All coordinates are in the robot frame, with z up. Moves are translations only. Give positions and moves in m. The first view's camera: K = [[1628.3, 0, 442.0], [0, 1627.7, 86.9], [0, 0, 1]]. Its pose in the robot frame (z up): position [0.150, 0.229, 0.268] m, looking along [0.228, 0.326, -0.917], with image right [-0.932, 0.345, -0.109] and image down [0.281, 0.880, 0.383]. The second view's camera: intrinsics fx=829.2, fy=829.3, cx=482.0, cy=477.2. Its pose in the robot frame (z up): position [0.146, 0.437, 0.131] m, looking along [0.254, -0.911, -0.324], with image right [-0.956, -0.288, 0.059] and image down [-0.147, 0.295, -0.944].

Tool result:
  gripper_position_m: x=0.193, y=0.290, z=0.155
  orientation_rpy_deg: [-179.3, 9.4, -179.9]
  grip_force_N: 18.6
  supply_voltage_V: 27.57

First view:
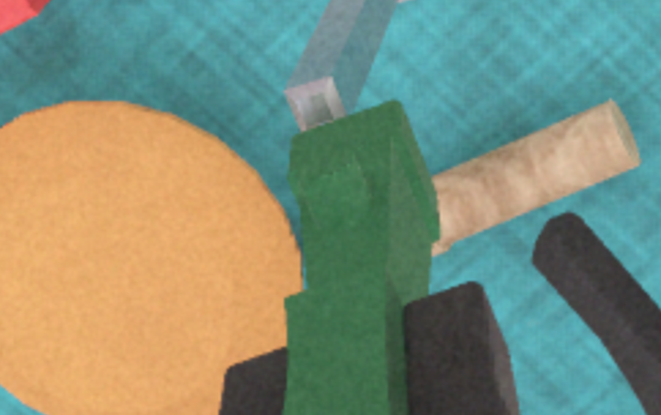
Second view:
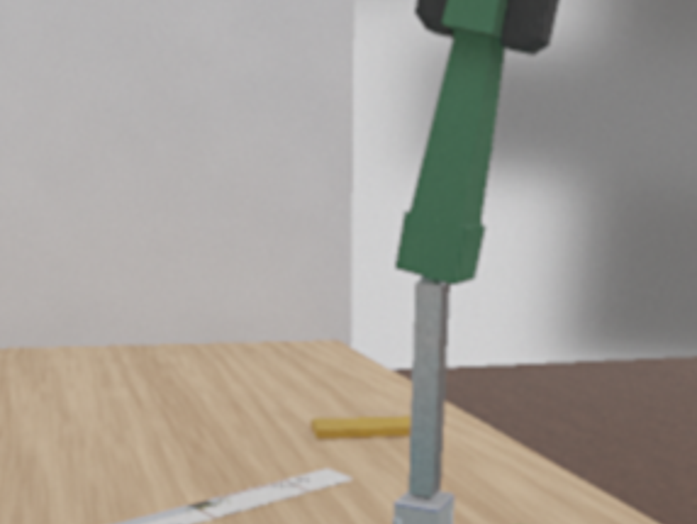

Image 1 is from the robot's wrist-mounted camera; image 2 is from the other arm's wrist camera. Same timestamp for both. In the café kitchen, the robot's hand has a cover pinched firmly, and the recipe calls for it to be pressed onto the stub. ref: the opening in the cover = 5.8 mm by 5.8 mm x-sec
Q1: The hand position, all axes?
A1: x=0.193, y=0.290, z=0.155
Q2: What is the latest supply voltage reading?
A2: 27.57 V
